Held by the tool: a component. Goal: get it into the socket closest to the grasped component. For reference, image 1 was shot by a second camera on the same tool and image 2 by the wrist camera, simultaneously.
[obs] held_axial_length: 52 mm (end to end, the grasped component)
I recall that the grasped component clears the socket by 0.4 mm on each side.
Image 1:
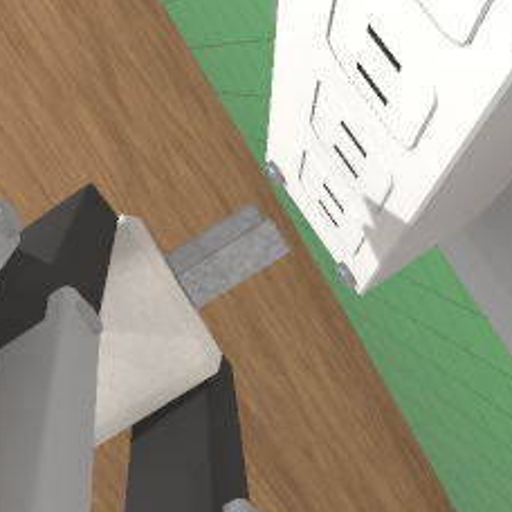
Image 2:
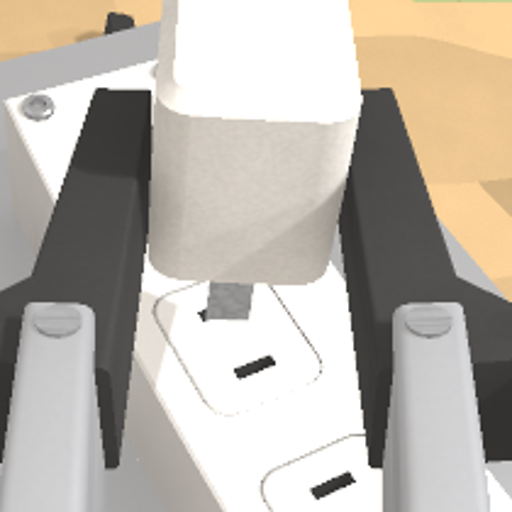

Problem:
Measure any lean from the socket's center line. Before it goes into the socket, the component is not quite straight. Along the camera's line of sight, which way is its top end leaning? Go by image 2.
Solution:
Away from the camera
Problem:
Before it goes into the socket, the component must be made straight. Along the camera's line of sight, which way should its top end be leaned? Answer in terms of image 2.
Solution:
Toward the camera
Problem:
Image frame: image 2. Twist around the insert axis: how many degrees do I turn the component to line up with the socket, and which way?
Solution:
28°, counterclockwise
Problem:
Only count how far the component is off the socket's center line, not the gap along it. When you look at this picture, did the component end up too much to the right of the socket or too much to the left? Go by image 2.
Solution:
left
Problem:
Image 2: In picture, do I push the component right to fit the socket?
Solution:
Yes
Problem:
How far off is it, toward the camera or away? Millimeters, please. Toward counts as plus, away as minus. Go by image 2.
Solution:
+2 mm
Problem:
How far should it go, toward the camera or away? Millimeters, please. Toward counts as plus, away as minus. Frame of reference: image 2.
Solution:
-2 mm
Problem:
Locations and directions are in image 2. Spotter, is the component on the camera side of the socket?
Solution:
Yes
